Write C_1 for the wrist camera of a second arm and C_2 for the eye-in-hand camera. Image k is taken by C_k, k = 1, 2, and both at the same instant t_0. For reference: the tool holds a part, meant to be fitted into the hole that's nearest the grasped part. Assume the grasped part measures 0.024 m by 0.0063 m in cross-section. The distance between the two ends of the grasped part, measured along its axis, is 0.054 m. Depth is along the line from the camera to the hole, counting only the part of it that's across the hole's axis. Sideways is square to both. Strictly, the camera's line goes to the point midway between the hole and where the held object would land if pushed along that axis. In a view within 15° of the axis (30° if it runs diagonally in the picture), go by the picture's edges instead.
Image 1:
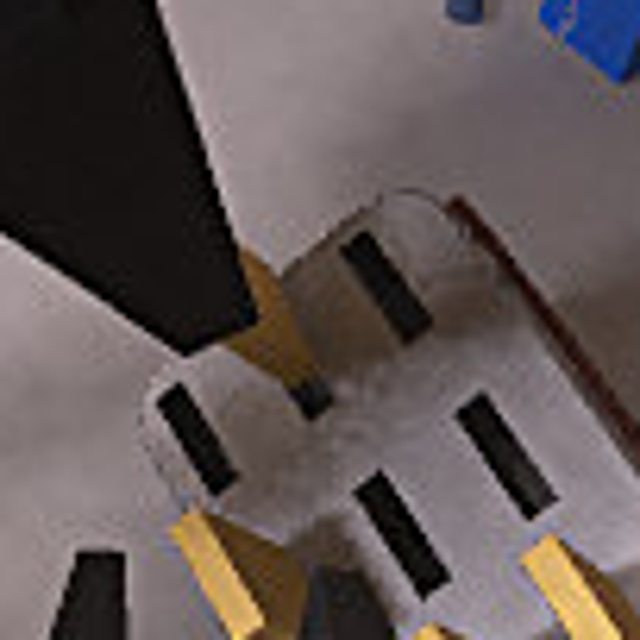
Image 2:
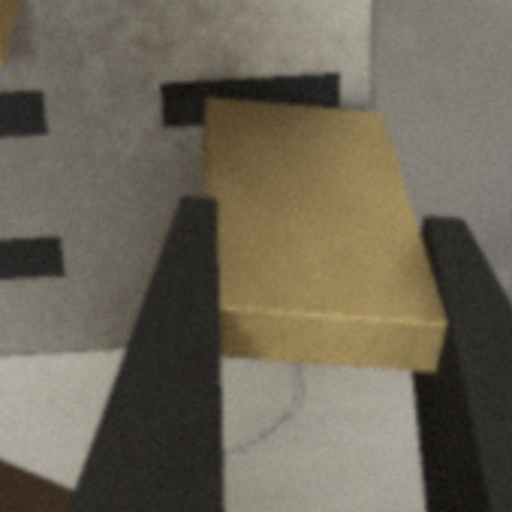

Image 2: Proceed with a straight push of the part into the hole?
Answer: Not yet. Turn the part 9 degrees anticlockwise, as seen from its tail end. Move the part 5.0 mm to the left and 3.4 mm toward the viewer. Then push it straight in.
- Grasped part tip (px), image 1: [281, 327]
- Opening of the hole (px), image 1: [290, 363]
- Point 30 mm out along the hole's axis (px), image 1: [213, 311]
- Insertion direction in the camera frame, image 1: [0.53, 0.13, 0.84]
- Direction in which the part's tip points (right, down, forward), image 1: [0.53, 0.13, 0.84]
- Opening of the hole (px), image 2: [250, 100]
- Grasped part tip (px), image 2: [291, 125]
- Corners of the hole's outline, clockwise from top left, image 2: [159, 82], [340, 72], [340, 118], [163, 128]
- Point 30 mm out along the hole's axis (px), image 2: [262, 202]
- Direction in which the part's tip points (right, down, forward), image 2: [-0.03, -0.54, 0.84]
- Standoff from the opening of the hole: 2.7 mm
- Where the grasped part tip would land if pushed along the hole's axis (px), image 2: [290, 117]
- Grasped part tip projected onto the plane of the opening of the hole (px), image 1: [287, 332]
